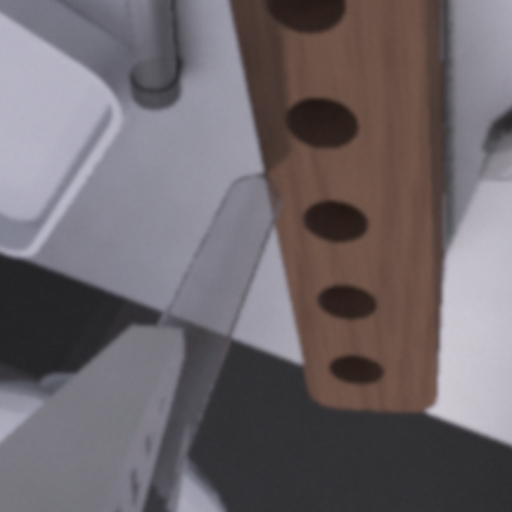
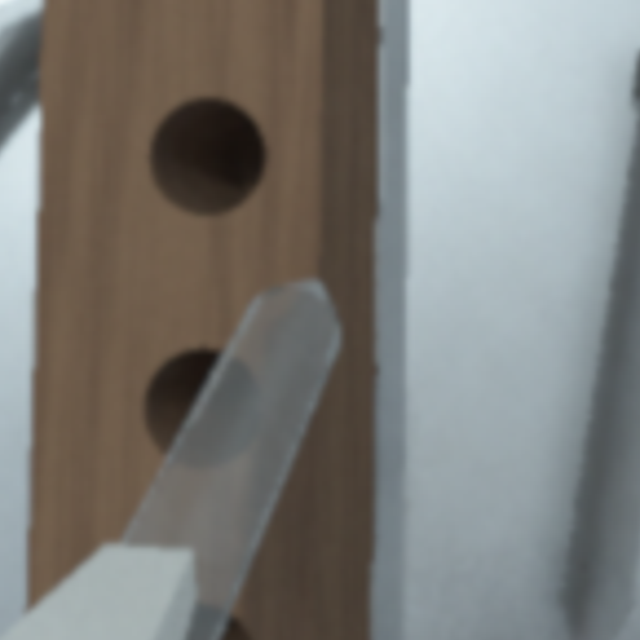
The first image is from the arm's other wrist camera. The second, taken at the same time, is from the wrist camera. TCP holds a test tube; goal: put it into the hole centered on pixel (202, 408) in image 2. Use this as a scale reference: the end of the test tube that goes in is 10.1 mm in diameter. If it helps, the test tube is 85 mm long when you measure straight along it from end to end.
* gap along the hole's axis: 2 mm
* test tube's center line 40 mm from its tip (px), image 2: x=209, y=504

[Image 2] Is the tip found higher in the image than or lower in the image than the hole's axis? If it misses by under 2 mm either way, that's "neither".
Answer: higher
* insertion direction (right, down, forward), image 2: [0.05, 0.07, 1.00]

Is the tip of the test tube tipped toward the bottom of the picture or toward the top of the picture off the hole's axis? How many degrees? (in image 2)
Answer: up, 22 deg

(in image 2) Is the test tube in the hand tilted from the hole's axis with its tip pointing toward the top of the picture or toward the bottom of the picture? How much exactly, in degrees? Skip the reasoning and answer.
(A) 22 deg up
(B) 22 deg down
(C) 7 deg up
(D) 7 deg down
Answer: A

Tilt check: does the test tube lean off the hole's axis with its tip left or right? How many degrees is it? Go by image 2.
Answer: right, 2 deg
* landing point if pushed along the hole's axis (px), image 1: x=265, y=170
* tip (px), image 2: x=311, y=290
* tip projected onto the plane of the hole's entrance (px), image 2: x=314, y=288
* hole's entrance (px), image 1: x=322, y=123
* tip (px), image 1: x=263, y=178
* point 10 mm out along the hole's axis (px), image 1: x=313, y=166
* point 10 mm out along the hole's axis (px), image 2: x=176, y=423
